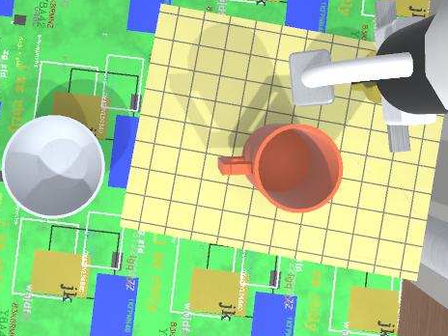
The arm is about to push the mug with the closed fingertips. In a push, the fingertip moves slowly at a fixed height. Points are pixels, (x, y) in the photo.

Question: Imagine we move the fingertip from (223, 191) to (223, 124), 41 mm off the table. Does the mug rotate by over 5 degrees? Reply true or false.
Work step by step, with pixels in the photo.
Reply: In the photo, it goes mostly up.
The center of mass is at (279, 162).
The push's line passes left of the center of mass.
Pushing up, left of the center of mass, turns it clockwise.
Answer: true
